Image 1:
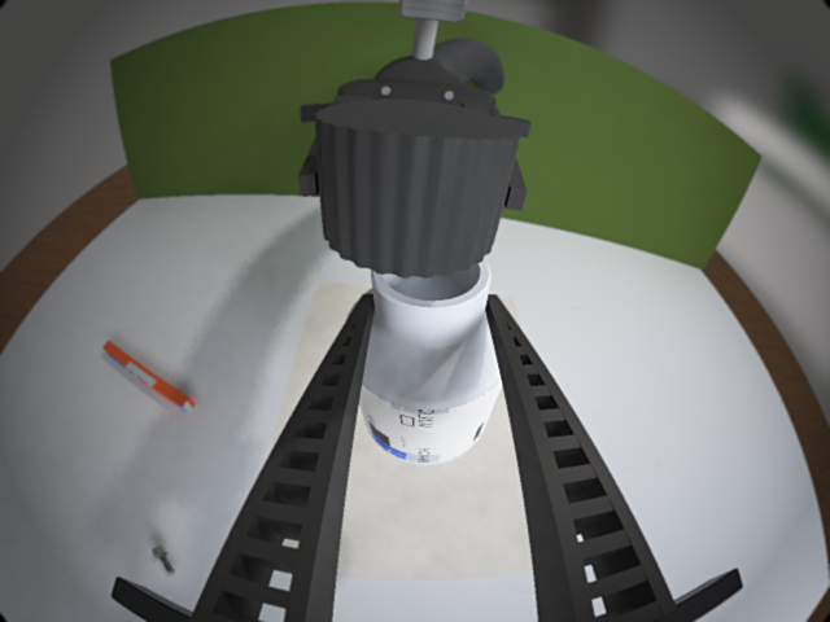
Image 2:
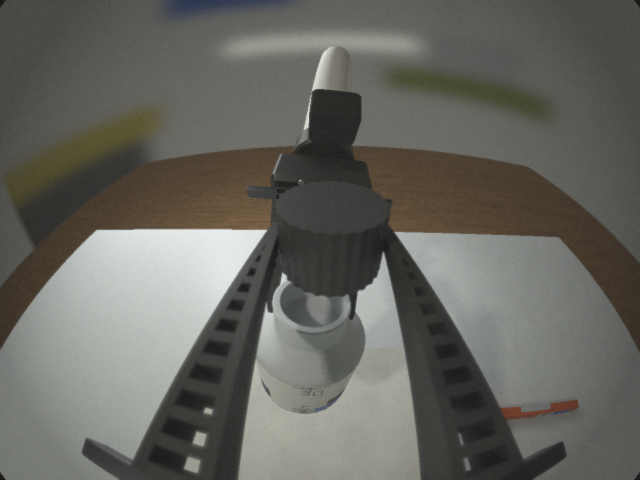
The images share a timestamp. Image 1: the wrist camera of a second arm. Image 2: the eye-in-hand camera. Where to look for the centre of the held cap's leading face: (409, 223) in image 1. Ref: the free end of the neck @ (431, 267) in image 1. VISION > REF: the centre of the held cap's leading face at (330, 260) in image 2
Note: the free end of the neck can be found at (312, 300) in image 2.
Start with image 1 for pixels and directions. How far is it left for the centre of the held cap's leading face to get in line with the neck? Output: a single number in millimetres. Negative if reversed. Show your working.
Leading end at (409, 223), neck at (431, 267)
Gap along the axis ≈ 21.5 mm
Pushed straight on, it lands at (410, 282)
Its miss has a component of 20.7 px left
Scale that way ≈ 3.03 px/mm
Offset = 20.7 / 3.03 = 6.8 mm
Final answer: -6.8

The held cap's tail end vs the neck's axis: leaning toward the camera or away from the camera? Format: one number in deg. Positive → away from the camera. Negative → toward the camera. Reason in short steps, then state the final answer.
If it were straight, the held cap would be seen about 61° from end-on
It's seen about 60° from end-on
Its tail end leans 61 - 60 = 1° toward the camera, so its leading end points away from the camera
Final answer: -1

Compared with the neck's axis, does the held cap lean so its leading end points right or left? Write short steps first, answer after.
Leading end at (409, 223)
30 mm back along its center line: (418, 117)
If it were straight, that would be at (407, 117)
The difference has a component of 11.1 px right
At about 4.26 px/mm, that's 11.1 / 4.26 = 2.6 mm
Its tail end leans asin(2.6 / 30) = 5° that way, so its leading end points left
Final answer: Left

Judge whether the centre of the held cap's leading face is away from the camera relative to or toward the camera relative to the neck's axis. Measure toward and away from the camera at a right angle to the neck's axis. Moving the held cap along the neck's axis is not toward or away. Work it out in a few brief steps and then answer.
Image 1: leading end at (409, 223), neck at (431, 267)
Image 2: leading end at (330, 260), neck at (312, 300)
Let g be the gap along the axis, d the offset away from image 1's camera, and s the offset to the right in image 1
s ≈ -6.8 mm
In image 1 it looks 12.0 mm out along the axis: 0.8 g + 0.6 d + 0.02 s = 12.0
In image 2 it looks 20.2 mm out along the axis: 0.64 g - 0.77 d - 0.02 s = 20.2
Solving: g = 21.4 mm, d = -8.3 mm
Final answer: Toward

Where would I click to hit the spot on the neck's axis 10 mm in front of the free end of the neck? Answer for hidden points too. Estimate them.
(432, 242)

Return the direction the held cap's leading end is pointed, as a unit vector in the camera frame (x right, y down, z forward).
[-0.08, 0.70, 0.71]

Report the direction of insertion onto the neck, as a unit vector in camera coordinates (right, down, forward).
[0.01, 0.71, 0.71]

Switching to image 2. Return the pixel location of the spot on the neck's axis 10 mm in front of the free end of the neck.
(313, 287)

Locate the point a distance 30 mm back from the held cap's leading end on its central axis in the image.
(332, 204)

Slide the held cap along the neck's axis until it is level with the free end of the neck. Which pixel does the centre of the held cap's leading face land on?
(325, 290)

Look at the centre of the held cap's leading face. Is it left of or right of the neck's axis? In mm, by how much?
Right, 6.3 mm

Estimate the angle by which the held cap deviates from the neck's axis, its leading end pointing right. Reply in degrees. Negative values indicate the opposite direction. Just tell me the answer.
5

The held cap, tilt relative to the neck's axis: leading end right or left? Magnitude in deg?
Right, 5°
